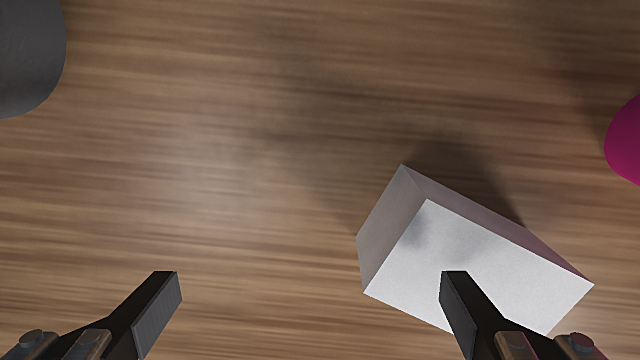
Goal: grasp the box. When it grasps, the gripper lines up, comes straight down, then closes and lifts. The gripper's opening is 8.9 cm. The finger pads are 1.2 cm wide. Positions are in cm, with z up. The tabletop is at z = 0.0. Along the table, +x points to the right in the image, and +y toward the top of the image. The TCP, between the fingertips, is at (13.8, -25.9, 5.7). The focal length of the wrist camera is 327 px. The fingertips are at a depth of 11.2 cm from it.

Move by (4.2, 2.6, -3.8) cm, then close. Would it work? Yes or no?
No

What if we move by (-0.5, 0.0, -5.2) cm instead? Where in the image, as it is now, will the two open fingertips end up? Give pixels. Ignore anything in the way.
(216, 220) and (396, 218)
